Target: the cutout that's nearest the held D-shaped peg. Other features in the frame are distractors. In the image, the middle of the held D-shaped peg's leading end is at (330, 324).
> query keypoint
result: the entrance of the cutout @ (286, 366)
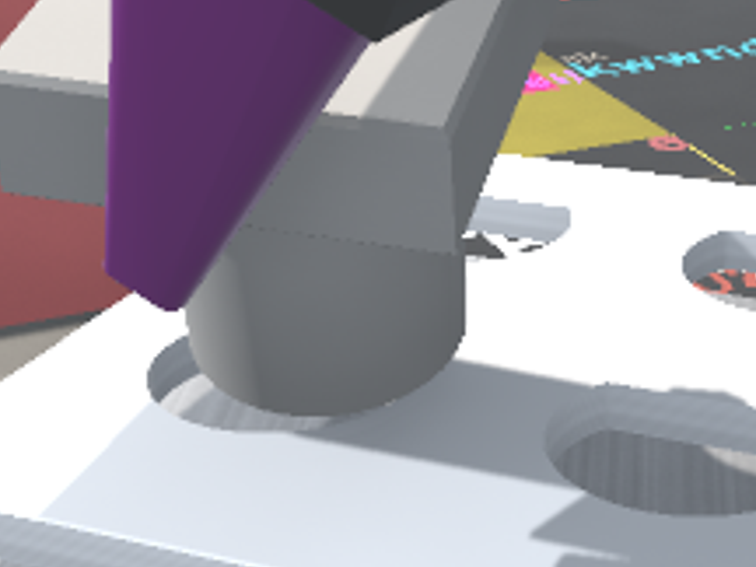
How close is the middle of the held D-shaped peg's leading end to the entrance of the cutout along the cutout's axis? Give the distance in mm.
7.6 mm
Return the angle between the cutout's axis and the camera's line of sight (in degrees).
64
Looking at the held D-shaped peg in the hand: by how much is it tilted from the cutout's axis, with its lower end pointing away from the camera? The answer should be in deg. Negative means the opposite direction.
+17
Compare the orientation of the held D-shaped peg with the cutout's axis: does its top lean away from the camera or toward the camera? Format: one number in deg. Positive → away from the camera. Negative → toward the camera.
-17
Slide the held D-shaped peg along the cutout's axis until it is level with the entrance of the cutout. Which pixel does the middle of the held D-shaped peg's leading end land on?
(333, 373)
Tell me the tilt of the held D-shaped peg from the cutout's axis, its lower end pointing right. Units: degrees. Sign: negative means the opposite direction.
+3
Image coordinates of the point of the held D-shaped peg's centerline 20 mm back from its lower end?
(316, 210)
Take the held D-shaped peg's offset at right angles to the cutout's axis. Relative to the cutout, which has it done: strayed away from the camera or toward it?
toward
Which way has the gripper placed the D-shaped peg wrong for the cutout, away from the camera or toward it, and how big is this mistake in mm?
Toward the camera, 3.5 mm.
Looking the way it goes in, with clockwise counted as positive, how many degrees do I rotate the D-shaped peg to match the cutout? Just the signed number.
+9
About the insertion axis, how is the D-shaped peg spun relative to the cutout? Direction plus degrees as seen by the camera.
CCW 9°
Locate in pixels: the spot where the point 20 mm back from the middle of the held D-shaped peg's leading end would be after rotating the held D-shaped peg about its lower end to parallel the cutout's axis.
(322, 187)
